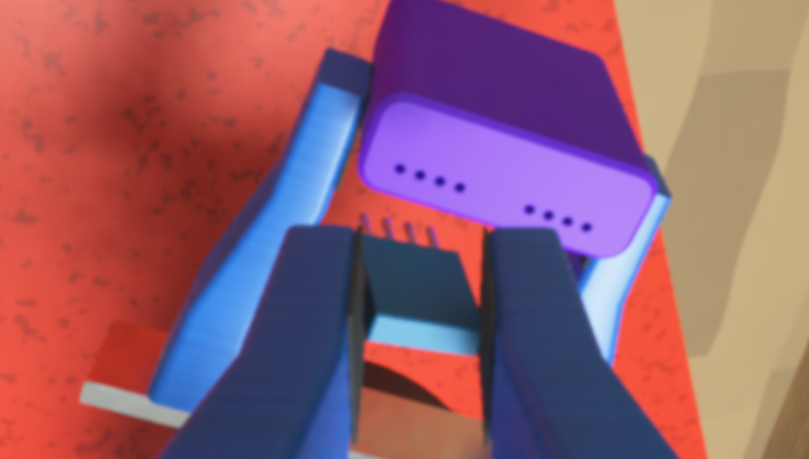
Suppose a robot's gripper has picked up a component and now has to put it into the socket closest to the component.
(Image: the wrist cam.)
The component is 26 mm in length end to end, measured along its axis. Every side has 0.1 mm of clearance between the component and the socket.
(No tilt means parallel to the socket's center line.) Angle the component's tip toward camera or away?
away
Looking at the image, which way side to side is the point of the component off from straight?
Left
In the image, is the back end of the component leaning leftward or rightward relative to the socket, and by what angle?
Rightward, 10°
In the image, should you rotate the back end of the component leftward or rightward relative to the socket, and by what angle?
Leftward, 10°
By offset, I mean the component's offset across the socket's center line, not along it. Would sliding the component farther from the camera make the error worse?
No
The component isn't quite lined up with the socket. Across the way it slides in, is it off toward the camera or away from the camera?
toward
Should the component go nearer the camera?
No
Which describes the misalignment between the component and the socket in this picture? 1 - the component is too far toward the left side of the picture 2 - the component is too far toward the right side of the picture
1
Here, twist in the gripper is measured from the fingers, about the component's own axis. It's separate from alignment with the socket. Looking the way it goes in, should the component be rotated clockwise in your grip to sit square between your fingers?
No
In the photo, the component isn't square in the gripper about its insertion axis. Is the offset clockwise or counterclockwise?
Clockwise
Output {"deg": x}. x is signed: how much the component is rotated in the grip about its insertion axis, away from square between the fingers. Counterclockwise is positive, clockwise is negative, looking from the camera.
{"deg": -19}
